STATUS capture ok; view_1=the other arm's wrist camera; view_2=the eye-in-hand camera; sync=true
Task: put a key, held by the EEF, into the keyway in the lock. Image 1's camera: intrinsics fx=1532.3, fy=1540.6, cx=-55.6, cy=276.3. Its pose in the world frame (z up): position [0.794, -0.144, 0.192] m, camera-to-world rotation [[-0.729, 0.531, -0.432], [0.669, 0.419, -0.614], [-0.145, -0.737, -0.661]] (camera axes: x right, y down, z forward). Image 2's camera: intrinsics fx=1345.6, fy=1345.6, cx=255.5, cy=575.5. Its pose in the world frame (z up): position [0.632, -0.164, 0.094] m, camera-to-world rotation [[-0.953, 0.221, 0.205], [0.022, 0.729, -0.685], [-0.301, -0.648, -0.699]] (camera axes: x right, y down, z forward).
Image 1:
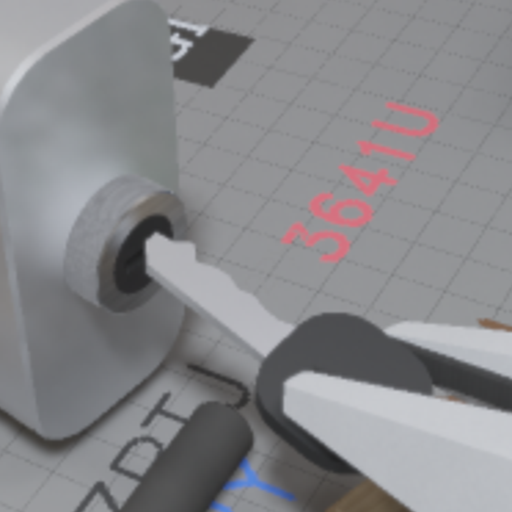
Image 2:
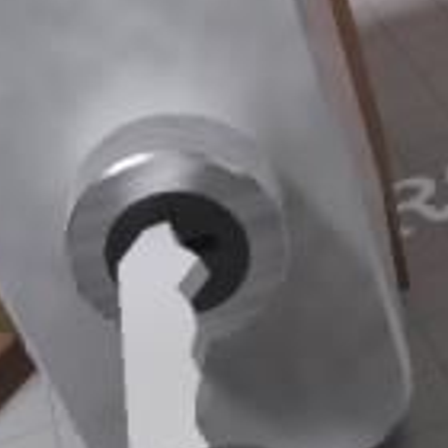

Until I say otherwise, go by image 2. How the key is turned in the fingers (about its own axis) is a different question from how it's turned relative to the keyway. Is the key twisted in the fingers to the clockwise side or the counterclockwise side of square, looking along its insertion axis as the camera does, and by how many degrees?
the counterclockwise side, 23 degrees
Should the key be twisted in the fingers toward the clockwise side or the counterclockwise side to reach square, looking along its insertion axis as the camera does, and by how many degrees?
the clockwise side, 23 degrees
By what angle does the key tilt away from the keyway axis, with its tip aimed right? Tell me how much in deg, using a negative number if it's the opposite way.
-5
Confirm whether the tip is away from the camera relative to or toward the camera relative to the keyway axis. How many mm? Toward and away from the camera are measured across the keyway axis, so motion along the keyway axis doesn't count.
Toward, 3.5 mm
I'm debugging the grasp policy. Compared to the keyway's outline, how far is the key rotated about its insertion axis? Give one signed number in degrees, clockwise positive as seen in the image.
-6°
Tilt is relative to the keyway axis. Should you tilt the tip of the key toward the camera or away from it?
away
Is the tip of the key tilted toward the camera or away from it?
toward
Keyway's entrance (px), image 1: [143, 254]
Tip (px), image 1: [150, 241]
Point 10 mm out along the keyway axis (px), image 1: [190, 280]
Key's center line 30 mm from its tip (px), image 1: [296, 355]
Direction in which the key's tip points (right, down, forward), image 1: [-0.68, -0.59, 0.43]
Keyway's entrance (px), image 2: [177, 255]
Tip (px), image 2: [162, 234]
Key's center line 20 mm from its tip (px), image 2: [176, 403]
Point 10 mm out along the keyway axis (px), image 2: [175, 316]
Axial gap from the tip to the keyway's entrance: 2.0 mm
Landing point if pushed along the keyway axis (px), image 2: [162, 223]
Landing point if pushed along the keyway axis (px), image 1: [141, 236]
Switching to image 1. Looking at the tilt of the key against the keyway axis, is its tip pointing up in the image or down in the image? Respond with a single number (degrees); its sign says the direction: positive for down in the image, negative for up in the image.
-9
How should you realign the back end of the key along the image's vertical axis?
Tilt it up
